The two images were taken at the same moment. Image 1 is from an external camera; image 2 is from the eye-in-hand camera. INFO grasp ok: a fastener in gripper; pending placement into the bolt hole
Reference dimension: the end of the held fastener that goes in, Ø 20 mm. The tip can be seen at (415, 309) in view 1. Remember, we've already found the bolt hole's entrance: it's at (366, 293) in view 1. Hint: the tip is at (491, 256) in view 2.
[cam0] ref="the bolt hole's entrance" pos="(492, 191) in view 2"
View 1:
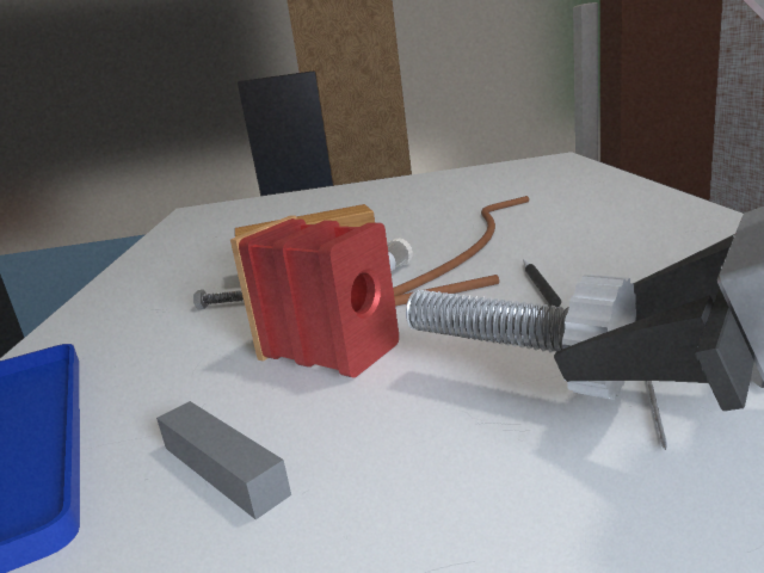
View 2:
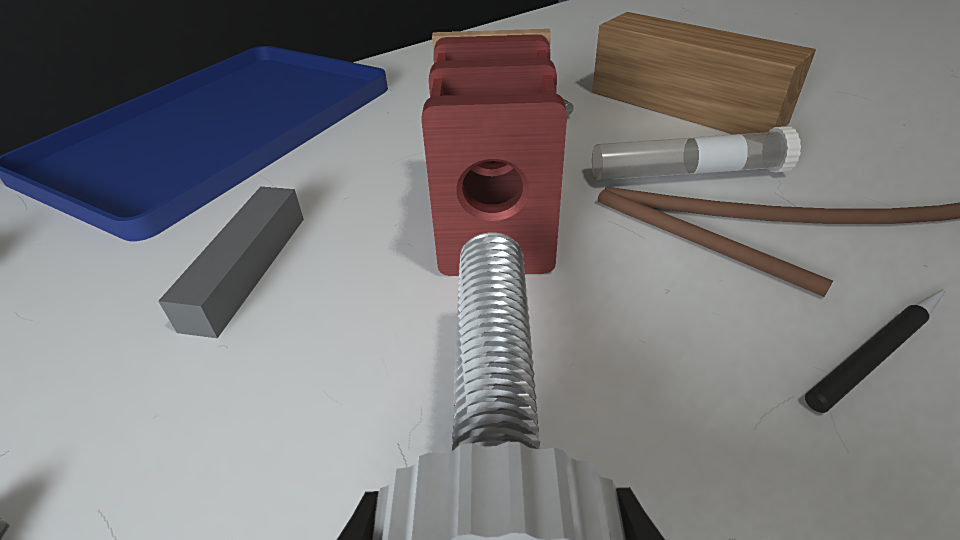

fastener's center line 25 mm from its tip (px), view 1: (462, 316)
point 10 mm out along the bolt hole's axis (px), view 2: (493, 207)
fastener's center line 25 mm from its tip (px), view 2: (492, 313)
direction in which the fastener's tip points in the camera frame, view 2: [0.00, -0.66, 0.75]
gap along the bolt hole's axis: 29.8 mm
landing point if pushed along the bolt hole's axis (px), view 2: (490, 201)
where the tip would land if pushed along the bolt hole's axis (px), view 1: (366, 302)
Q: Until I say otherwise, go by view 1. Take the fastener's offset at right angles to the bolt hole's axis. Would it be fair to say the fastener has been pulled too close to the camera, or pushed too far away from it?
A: pushed
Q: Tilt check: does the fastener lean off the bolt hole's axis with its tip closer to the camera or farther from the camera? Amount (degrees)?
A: 0.1 degrees closer
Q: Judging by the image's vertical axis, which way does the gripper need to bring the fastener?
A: Up
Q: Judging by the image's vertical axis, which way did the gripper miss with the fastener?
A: Down
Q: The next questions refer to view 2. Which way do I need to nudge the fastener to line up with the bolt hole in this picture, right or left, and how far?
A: Right, 0.9 mm
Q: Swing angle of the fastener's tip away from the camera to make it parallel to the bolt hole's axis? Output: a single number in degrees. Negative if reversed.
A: 0.0
